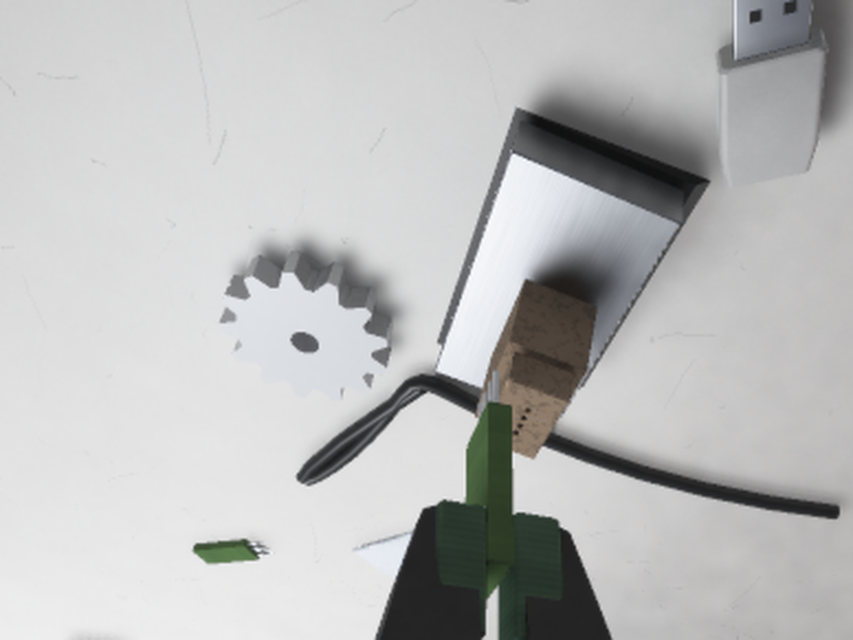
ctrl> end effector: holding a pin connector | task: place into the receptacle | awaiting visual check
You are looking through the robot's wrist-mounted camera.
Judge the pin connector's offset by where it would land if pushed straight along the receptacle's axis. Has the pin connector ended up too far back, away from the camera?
No
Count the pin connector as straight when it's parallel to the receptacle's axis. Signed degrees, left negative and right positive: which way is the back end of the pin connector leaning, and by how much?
+11°
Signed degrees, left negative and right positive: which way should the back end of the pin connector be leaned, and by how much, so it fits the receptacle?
-11°
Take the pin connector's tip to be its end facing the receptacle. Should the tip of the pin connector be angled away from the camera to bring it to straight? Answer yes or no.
yes
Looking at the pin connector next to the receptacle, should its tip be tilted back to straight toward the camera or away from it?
Its tip should be tilted back away from the camera.
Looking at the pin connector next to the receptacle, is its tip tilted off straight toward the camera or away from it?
Its tip is tilted off toward the camera.
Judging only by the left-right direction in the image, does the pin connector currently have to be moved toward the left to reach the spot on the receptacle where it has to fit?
No
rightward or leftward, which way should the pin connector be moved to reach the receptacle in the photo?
rightward
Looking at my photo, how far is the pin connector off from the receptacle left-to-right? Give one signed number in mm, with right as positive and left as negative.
-7.2 mm
